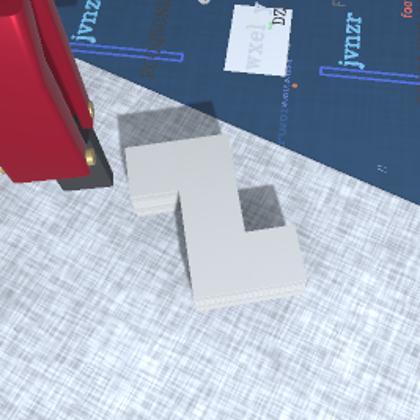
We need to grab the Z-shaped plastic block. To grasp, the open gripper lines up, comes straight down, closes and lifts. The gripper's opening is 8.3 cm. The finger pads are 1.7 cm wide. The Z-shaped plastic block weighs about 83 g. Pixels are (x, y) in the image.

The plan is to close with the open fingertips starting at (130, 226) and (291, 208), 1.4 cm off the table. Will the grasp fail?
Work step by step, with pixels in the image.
Way in: clear.
The fingers overlap it by 1.0 cm from their tips.
Width at the pads: 2.9 cm
Once gripped, the pads press on it head-on.
Weight: about 83 g
Center of mass: (212, 220), 0.1 cm horizontally from the middle of where it's gripped
The pads can hold that.
Answer: No
